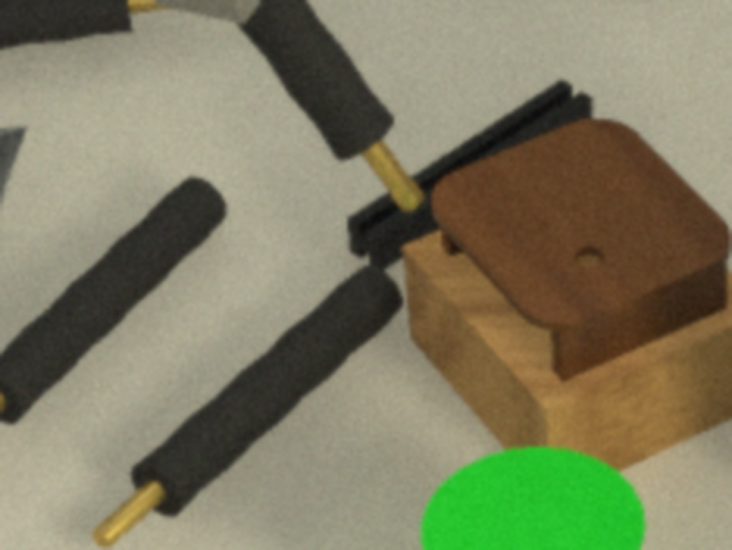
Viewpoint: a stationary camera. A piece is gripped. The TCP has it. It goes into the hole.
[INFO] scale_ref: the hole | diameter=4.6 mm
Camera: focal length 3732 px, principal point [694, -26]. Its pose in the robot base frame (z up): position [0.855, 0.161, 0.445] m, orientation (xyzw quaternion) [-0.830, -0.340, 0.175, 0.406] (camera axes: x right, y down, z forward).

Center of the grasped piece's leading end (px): [413, 203]
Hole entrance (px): [588, 255]
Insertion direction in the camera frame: [0.02, 0.79, 0.61]
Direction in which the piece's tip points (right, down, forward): [0.53, 0.78, 0.34]
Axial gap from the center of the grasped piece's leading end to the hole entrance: 29.6 mm
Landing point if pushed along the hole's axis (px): [424, 343]
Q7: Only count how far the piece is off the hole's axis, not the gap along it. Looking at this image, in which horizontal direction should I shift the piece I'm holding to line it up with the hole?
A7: To the right.
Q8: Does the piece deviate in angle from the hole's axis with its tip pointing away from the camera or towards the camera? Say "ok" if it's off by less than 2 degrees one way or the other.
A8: Towards
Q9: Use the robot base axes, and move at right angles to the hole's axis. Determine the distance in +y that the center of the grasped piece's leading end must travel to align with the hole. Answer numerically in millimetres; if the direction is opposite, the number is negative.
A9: 32.7
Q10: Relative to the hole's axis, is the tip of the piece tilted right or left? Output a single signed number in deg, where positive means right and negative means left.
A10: 29.9
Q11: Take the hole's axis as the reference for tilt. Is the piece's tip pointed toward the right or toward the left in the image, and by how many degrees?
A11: Toward the right, 29.9°
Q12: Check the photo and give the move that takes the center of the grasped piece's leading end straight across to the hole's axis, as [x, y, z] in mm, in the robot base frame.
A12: [3.7, 32.7, 0.0]
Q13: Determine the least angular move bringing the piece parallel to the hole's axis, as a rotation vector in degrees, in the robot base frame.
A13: [-14, 31, 0]
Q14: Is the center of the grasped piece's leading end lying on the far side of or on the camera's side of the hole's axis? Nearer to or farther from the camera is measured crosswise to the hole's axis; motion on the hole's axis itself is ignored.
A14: Camera's side
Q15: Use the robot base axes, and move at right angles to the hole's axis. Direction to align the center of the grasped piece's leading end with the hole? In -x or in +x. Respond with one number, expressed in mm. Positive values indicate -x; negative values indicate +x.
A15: -3.7
